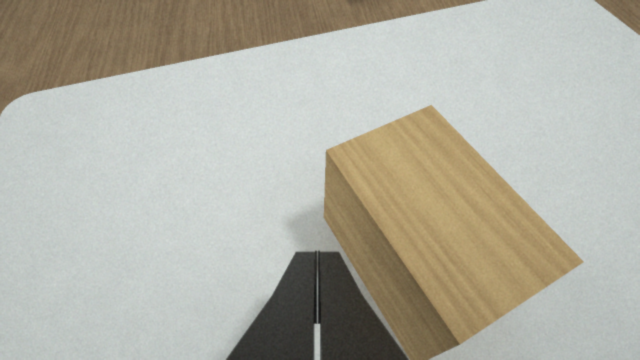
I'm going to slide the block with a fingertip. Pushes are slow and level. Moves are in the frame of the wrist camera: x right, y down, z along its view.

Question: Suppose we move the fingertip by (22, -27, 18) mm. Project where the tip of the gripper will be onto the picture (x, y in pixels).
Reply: (377, 184)

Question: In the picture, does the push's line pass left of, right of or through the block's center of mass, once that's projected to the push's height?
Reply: Left of it

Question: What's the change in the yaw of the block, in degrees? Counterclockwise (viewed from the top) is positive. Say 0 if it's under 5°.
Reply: -21

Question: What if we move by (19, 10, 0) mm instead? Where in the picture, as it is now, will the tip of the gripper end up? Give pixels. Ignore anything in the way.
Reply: (375, 298)

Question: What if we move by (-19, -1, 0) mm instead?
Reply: (259, 265)

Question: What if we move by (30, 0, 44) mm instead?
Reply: (385, 244)

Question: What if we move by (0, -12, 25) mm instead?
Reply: (317, 222)

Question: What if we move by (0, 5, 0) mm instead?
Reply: (317, 283)
